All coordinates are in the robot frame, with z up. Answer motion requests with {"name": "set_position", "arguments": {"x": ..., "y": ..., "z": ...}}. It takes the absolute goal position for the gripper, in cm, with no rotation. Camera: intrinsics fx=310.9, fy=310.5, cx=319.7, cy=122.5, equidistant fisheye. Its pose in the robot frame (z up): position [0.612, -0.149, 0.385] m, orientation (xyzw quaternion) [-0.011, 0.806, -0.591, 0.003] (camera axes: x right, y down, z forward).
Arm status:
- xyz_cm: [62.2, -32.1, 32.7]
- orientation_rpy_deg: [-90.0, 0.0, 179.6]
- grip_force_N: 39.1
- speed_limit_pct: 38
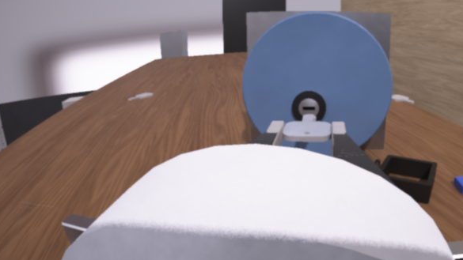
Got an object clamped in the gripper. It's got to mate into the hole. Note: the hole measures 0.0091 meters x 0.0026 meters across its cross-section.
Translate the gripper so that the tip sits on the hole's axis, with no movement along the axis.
{"name": "set_position", "arguments": {"x": 62.4, "y": -32.1, "z": 32.8}}

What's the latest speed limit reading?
38%
